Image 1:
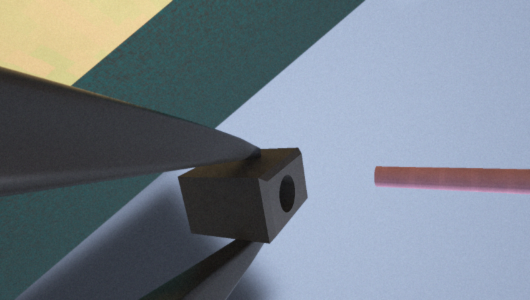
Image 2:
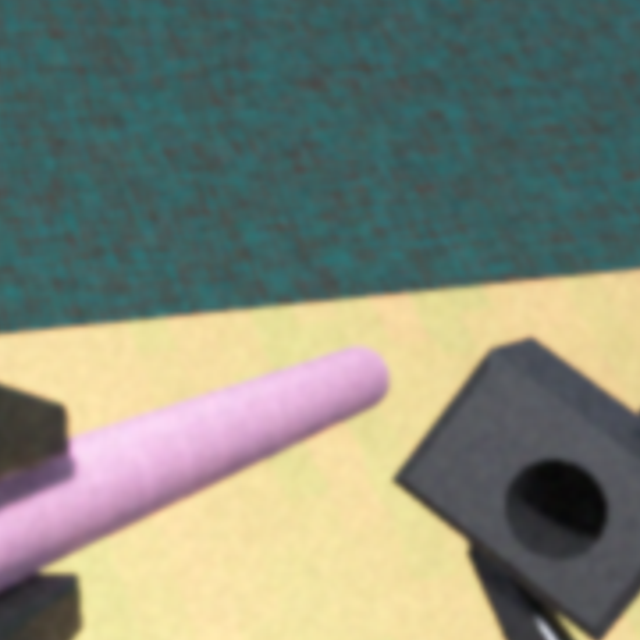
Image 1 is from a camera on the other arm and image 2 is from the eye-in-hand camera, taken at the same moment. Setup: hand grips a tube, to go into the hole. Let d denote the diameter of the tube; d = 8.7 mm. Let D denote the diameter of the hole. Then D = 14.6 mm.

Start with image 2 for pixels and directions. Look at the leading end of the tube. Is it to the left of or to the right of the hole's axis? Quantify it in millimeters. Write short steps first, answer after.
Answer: Tip at (357, 378), hole at (555, 509)
Gap along the axis ≈ 28.5 mm
Pushed straight in, it lands at (407, 365)
Its miss has a component of 148.1 px left
Scale that way ≈ 6.94 px/mm
Offset = 148.1 / 6.94 = 21.3 mm
Answer: 21.3 mm left
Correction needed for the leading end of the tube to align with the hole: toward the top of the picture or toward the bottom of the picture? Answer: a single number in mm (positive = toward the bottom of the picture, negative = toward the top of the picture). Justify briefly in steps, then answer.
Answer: Tip at (357, 378), hole at (555, 509)
Gap along the axis ≈ 28.5 mm
Pushed straight in, it lands at (407, 365)
Its miss has a component of 137.2 px toward the top of the picture
Scale that way ≈ 6.86 px/mm
Offset = 137.2 / 6.86 = 20.0 mm
Answer: 20.0
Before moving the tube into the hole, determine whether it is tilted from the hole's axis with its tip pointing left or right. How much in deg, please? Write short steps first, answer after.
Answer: Tip at (357, 378)
50 mm back along its center line: (254, 420)
If it were straight, that would be at (237, 411)
The difference has a component of 17.2 px right
At about 8.86 px/mm, that's 17.2 / 8.86 = 1.9 mm
Its rear end leans asin(1.9 / 50) = 2° that way, so its tip points left
Answer: 2° left
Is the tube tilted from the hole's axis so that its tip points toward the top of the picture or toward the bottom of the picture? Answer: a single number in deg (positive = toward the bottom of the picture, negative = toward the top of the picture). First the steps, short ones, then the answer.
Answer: Tip at (357, 378)
50 mm back along its center line: (254, 420)
If it were straight, that would be at (237, 411)
The difference has a component of 8.0 px toward the bottom of the picture
At about 9.27 px/mm, that's 8.0 / 9.27 = 0.9 mm
Its rear end leans asin(0.9 / 50) = 1° that way, so its tip points toward the top of the picture
Answer: -1
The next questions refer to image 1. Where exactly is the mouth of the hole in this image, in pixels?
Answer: (287, 193)
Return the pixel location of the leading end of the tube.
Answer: (376, 176)
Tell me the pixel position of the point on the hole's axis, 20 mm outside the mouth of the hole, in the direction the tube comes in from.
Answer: (338, 195)
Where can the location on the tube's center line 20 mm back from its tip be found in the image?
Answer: (429, 178)
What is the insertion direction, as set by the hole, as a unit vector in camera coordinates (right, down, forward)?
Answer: [-0.88, 0.03, 0.48]
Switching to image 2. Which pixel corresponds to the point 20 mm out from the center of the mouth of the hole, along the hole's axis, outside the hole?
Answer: (531, 530)
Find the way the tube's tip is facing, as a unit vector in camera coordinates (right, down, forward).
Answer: [0.38, -0.02, 0.92]
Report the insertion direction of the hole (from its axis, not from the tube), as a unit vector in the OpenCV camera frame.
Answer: [0.42, 0.00, 0.91]
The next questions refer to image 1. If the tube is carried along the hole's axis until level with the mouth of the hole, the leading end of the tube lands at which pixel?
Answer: (312, 175)
